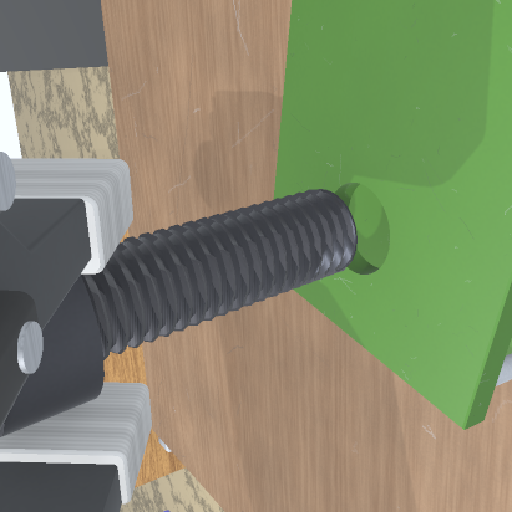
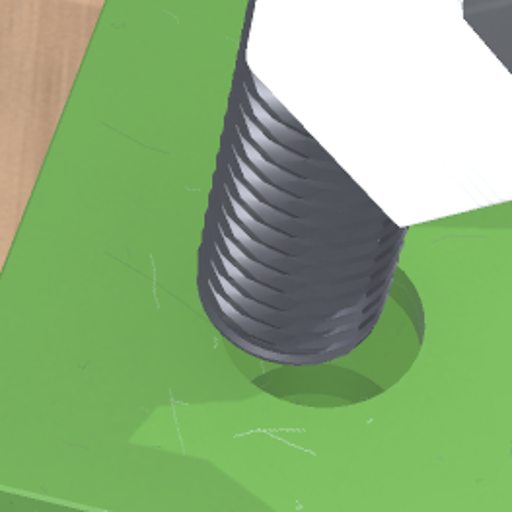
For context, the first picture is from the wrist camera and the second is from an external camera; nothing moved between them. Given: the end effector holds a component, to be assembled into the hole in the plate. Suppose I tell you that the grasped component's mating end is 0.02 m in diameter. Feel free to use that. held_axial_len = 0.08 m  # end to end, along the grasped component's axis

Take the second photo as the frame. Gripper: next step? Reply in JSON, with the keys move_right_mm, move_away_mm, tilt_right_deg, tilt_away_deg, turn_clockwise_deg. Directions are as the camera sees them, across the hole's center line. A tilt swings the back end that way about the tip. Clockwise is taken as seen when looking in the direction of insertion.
{"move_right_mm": 3.5, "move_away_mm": 0.0, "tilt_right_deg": -6, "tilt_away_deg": 2, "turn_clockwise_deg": 0}
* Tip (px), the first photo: (327, 230)
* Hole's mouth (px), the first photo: (356, 229)
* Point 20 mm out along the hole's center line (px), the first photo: (284, 245)
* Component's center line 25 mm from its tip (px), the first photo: (239, 258)
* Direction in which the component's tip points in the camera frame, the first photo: [0.79, -0.26, 0.56]
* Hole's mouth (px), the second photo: (322, 320)
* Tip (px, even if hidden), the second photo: (290, 286)
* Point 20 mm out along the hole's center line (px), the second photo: (329, 205)
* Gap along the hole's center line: 5.6 mm
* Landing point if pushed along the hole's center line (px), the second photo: (288, 318)
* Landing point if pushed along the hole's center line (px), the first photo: (346, 225)
